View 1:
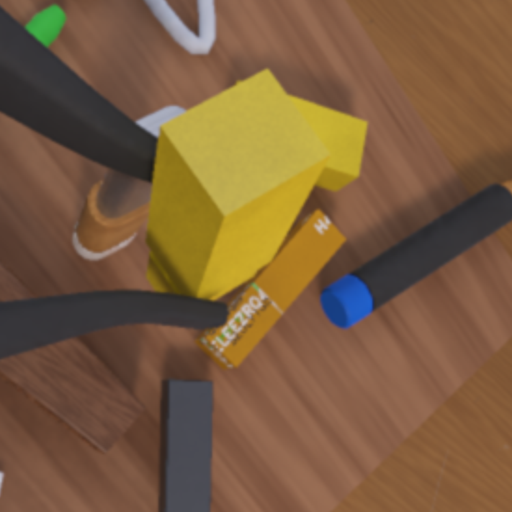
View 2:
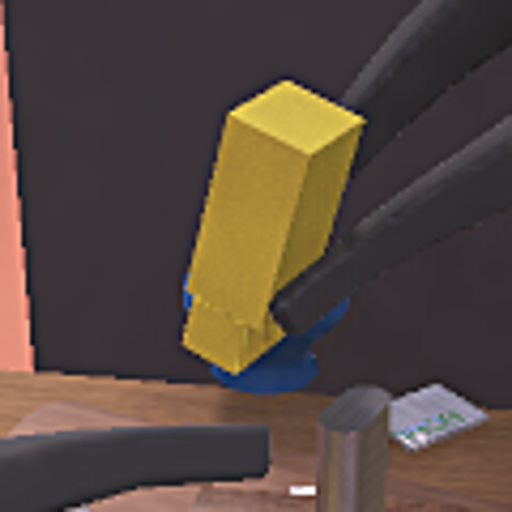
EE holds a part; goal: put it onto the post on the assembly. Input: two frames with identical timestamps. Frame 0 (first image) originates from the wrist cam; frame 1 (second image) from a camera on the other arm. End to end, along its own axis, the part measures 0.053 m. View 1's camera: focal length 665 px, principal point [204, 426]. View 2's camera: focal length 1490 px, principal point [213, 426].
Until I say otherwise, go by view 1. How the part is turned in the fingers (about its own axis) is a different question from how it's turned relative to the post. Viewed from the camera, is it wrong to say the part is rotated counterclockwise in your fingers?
No
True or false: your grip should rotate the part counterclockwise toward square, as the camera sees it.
False
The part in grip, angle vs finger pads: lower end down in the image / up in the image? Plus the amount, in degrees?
12 degrees down
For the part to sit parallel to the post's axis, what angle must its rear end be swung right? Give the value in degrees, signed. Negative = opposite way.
8
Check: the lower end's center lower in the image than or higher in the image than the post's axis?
lower
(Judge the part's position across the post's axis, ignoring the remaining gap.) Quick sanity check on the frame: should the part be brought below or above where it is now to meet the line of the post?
Above
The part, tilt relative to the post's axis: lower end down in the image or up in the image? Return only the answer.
down
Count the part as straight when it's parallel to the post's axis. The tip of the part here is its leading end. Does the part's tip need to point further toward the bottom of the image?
No
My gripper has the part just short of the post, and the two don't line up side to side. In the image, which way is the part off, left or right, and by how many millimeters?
Right, 9.7 mm
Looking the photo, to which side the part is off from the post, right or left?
Right
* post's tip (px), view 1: [158, 135]
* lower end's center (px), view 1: [201, 275]
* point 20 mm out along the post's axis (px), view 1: [180, 97]
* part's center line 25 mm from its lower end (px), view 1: [218, 224]
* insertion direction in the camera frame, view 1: [-0.29, -0.02, 0.96]
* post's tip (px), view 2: [355, 408]
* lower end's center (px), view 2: [237, 337]
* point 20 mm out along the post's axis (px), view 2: [359, 318]
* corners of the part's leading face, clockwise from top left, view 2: [179, 345], [238, 301], [291, 330], [235, 376]
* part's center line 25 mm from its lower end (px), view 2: [264, 238]
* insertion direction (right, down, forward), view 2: [0.01, 0.85, 0.53]
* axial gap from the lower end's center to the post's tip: 2.3 mm
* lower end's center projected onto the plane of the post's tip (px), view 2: [237, 347]
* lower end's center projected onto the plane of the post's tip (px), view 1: [198, 276]
